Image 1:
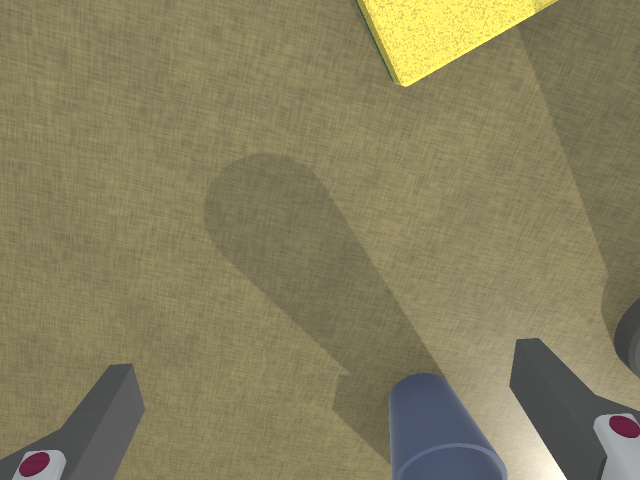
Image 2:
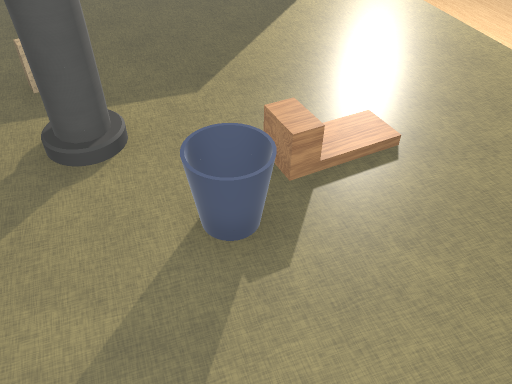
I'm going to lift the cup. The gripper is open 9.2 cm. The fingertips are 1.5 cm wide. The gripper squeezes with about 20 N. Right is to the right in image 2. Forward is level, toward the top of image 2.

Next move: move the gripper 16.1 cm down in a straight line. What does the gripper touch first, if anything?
Nothing
